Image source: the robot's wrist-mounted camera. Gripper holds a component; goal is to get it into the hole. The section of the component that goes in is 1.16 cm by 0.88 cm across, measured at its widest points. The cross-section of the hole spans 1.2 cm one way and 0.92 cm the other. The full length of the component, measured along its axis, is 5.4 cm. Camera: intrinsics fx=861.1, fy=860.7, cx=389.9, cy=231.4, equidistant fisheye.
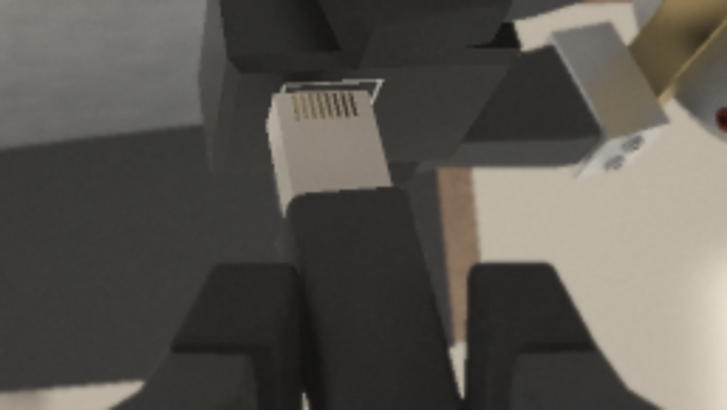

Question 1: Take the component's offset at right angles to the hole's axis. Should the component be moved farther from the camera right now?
Yes
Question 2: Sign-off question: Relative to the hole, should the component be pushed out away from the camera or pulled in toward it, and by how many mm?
Out away from the camera, 4.1 mm
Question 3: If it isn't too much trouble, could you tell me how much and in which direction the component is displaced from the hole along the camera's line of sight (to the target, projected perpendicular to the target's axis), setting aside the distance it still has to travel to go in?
4.1 mm toward the camera
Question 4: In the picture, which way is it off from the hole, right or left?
left
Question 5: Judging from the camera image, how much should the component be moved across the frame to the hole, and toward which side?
1.6 mm toward the right
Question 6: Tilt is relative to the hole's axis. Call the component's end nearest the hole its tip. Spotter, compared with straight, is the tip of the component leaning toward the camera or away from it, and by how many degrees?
Away from the camera, 2°
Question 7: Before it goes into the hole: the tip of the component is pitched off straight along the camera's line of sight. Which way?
Away from the lens
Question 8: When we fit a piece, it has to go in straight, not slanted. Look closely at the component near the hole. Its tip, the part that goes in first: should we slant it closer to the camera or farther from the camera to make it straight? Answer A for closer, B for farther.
A
